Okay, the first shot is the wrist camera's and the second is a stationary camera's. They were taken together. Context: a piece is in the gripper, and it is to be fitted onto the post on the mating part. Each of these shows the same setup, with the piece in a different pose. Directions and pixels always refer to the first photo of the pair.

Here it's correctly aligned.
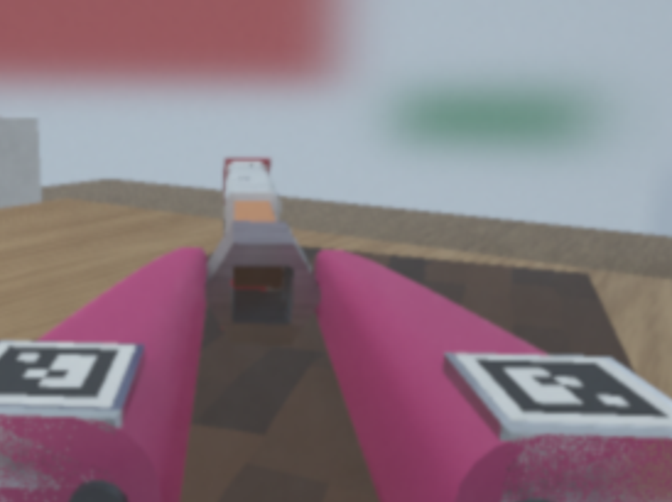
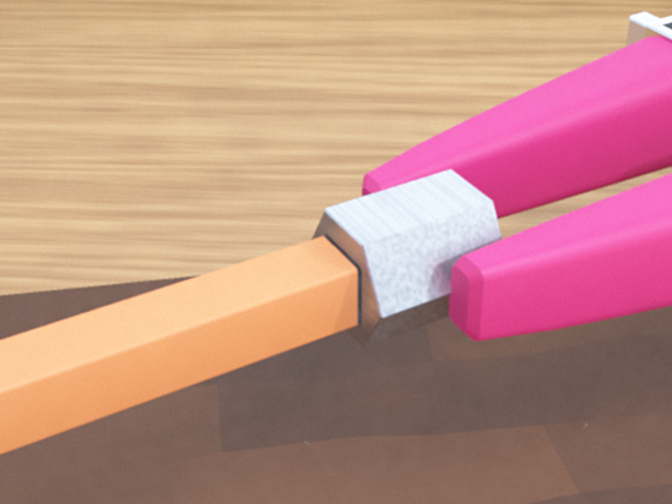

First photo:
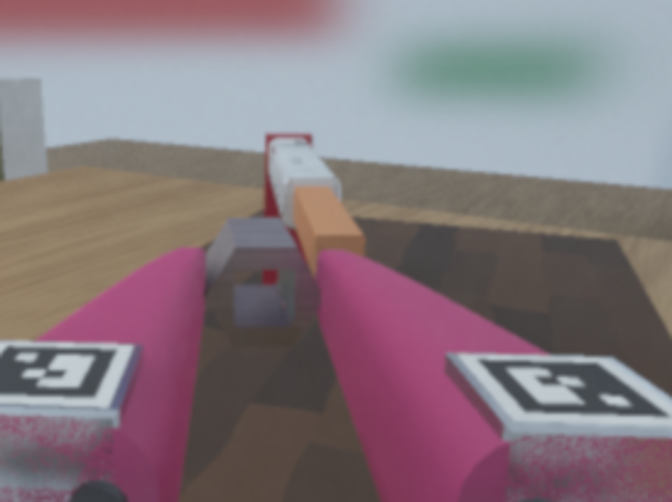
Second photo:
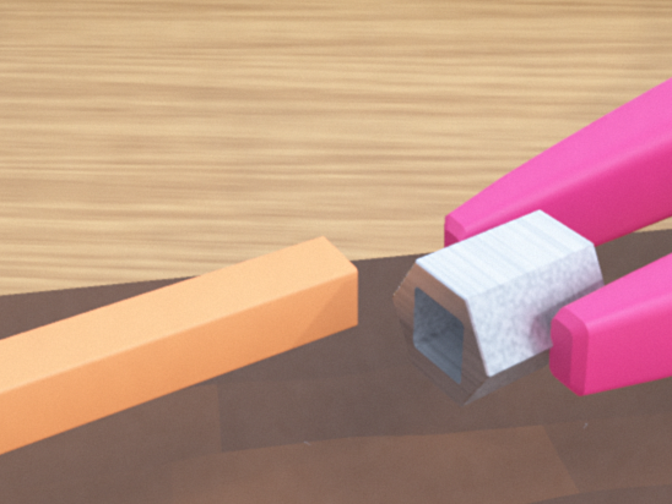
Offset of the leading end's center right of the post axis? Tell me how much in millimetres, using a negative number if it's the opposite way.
-21.4
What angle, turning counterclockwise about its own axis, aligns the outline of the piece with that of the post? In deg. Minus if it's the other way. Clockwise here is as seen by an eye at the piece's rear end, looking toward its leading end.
1
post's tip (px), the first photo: (339, 258)
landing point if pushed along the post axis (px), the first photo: (252, 254)
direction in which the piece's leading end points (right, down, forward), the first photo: [0.00, -0.28, 0.96]

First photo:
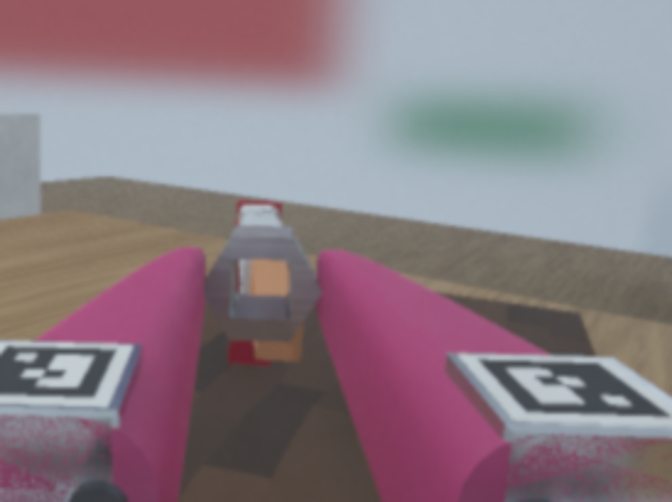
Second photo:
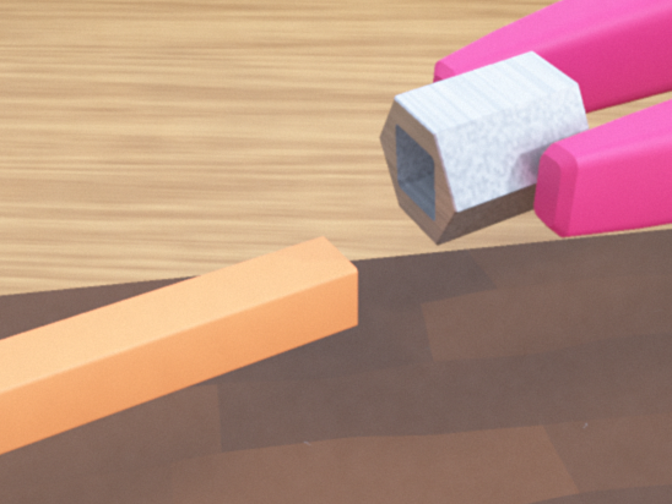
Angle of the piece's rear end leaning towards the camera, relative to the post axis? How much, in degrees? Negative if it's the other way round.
6
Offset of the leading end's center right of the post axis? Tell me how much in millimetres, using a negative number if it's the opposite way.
-1.2
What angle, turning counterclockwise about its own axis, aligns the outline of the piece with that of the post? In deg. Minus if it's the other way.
-2
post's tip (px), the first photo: (279, 338)
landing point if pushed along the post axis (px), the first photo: (260, 259)
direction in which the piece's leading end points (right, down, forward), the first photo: [0.12, -0.14, 0.98]

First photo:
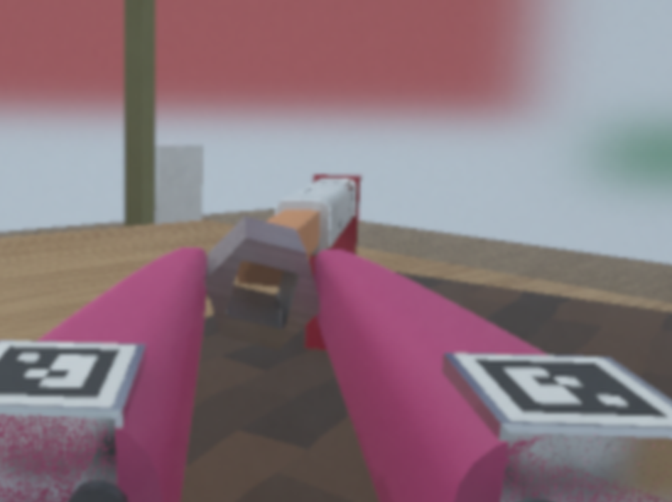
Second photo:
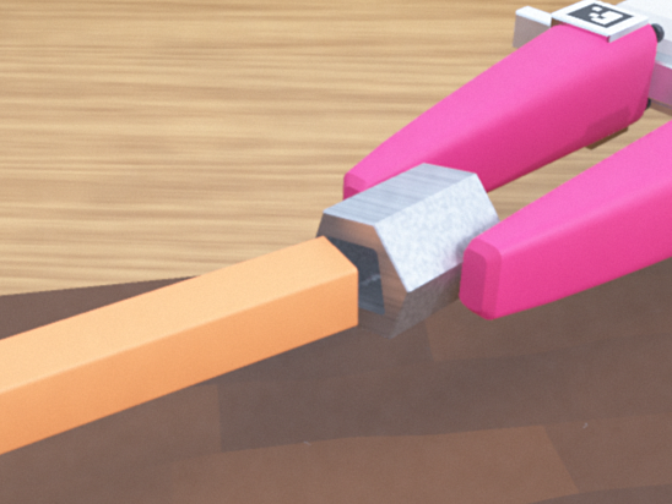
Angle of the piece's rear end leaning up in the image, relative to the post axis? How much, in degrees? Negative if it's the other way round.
-3
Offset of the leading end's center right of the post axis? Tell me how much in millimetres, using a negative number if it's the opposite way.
0.1
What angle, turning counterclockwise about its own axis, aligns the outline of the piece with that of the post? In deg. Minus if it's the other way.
13
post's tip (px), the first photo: (260, 261)
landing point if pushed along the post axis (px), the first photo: (261, 262)
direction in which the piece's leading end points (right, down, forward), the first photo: [0.07, -0.23, 0.97]

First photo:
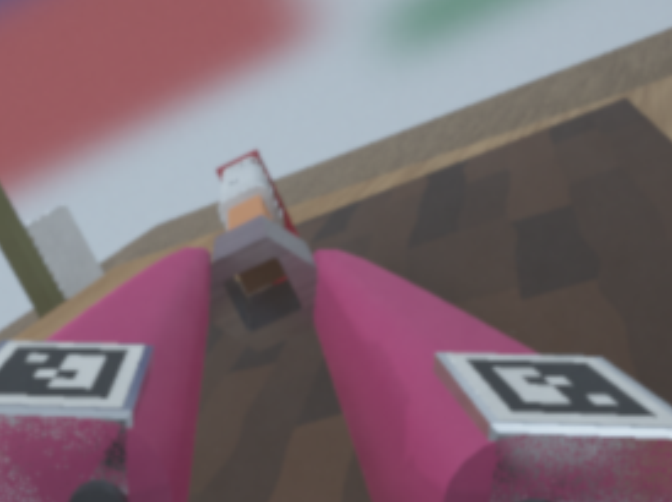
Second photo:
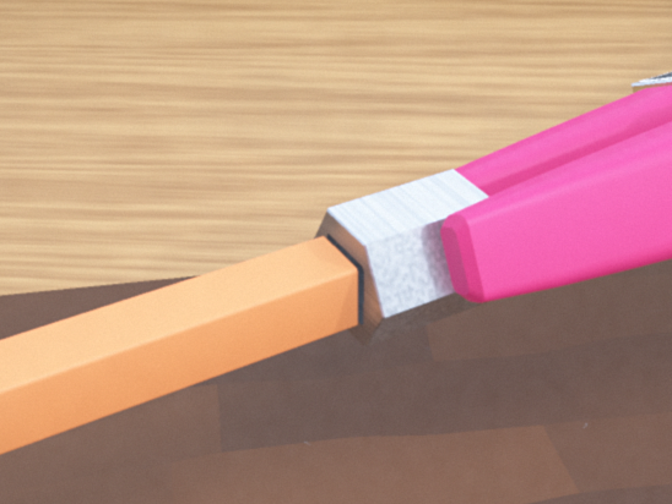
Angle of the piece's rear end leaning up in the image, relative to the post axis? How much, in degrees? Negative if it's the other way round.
0
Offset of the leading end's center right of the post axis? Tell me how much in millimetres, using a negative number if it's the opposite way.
-0.1
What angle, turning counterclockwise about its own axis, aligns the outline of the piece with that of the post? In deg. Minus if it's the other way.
0
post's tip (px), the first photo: (258, 263)
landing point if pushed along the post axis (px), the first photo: (257, 263)
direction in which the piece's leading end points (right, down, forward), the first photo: [0.07, -0.23, 0.97]
